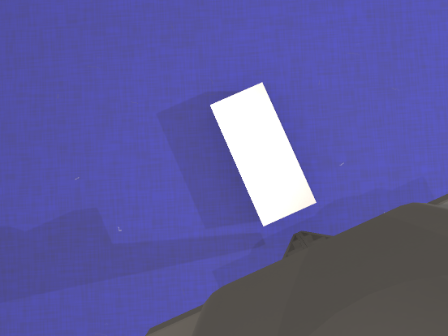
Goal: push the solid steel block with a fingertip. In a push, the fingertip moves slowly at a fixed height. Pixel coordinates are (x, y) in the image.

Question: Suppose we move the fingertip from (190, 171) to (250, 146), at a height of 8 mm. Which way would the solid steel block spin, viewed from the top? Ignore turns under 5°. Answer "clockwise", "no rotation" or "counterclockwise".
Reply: clockwise

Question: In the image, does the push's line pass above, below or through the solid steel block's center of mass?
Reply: Above it

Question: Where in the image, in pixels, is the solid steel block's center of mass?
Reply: (262, 154)

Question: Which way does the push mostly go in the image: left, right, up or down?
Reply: right
